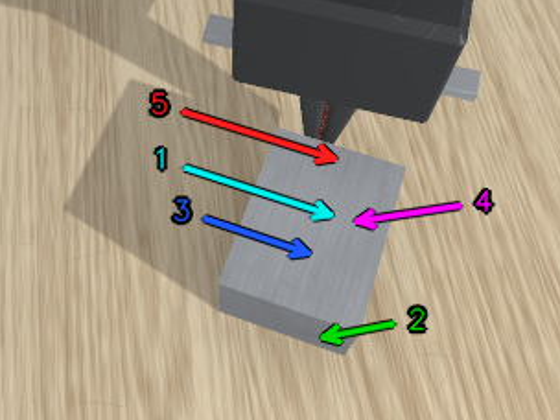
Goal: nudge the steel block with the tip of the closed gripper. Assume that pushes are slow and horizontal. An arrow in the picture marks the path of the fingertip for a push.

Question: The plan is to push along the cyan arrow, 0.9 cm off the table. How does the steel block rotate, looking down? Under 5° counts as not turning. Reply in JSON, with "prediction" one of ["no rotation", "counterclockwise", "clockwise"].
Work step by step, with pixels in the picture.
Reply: The push goes from (186, 168) to (330, 214).
In the picture, it goes mostly right.
The center of mass is at (310, 240). Projected to the push's height, it's at (308, 250).
The push's line passes above the center of mass.
Pushing right, above the center of mass, turns it clockwise.
Answer: {"prediction": "clockwise"}
